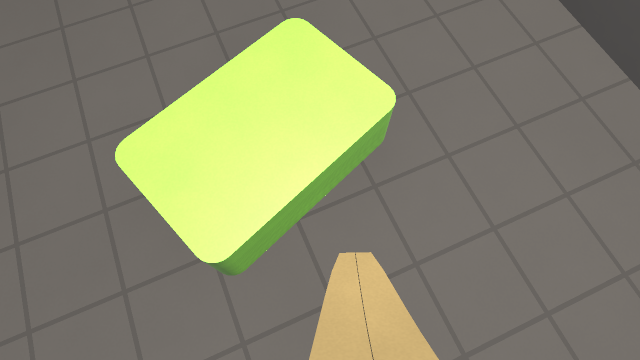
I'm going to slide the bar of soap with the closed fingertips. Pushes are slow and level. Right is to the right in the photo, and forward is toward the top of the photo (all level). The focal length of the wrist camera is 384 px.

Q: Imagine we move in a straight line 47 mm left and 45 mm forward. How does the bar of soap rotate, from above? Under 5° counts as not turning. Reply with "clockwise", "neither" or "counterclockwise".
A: clockwise
